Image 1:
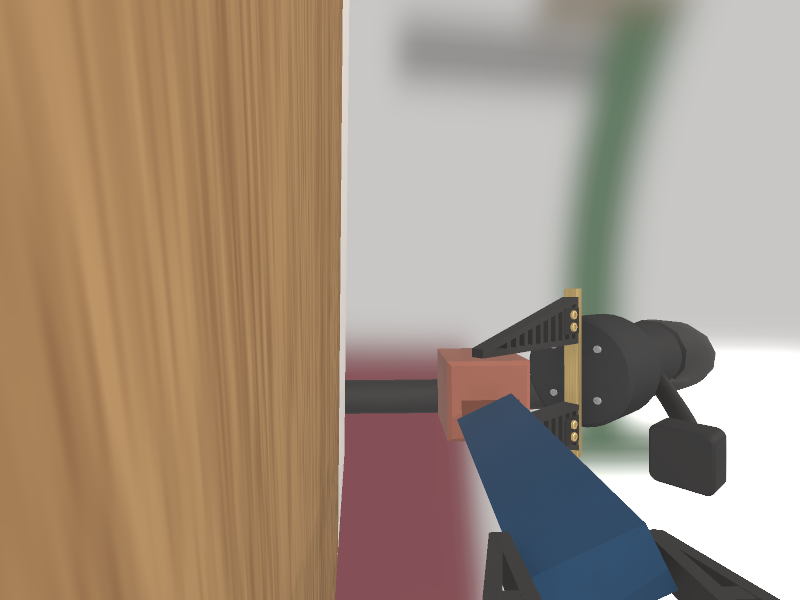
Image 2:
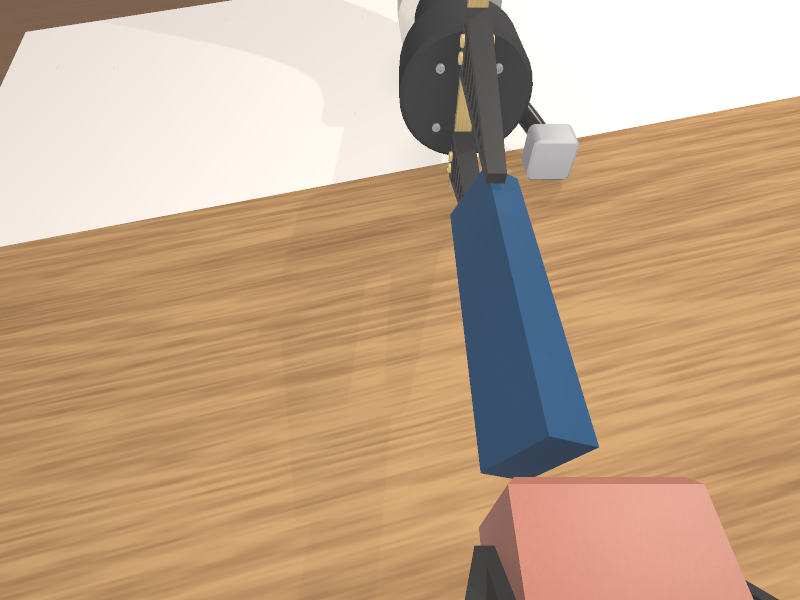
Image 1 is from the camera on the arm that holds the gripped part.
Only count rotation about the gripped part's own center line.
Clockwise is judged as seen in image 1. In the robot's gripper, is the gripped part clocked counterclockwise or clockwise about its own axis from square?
counterclockwise
